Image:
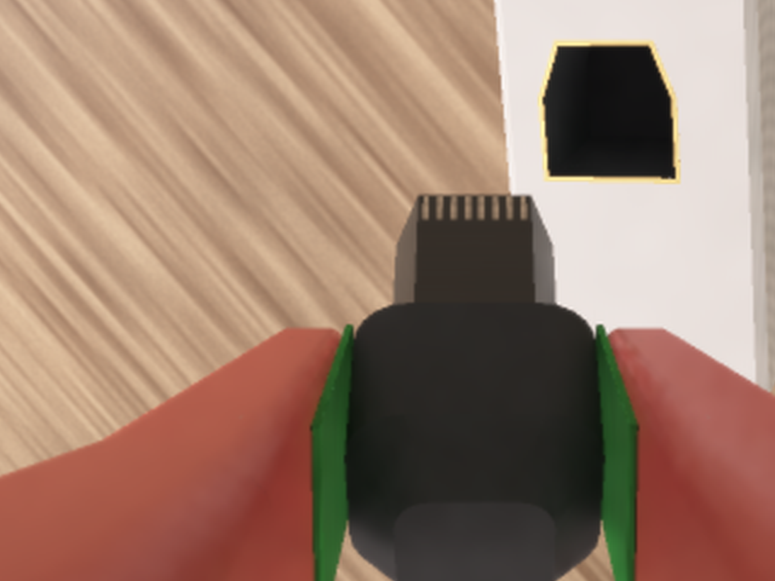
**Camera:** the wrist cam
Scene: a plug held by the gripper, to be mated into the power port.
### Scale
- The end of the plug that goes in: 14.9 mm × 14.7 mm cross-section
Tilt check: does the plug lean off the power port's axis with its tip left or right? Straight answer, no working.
Left
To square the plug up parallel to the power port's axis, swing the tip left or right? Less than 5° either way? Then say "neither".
Right
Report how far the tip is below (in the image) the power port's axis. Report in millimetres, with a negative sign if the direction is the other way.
2.0
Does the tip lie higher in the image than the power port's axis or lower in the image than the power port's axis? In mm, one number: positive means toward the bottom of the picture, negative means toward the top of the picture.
2.0
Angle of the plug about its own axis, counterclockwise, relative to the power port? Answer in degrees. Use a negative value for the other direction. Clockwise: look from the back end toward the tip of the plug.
-8
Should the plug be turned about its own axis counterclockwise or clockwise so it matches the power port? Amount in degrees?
8° counterclockwise
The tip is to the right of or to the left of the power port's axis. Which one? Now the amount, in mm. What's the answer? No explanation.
0.3 mm right
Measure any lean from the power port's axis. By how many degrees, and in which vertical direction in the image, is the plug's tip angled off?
18° up
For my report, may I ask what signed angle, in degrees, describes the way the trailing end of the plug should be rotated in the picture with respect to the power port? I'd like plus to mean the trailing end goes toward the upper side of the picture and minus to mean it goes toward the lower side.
+18°
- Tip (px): (474, 257)
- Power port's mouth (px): (607, 112)
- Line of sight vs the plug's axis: 38°
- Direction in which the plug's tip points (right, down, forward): [0.00, -0.66, 0.75]
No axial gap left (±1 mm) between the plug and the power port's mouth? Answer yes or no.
No
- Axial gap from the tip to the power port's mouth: 45.1 mm
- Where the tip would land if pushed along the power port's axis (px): (608, 128)
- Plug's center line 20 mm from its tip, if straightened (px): (393, 334)
